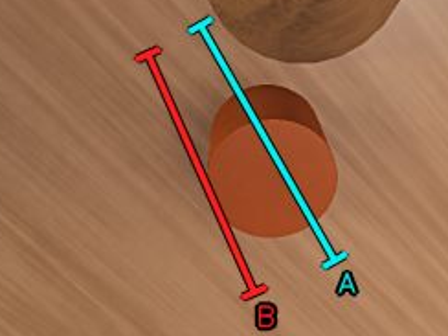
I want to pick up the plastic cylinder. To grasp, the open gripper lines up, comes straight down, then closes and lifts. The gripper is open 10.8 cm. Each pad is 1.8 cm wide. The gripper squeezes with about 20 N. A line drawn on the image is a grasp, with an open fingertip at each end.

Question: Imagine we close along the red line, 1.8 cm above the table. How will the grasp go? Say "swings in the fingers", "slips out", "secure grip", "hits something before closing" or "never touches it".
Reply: slips out
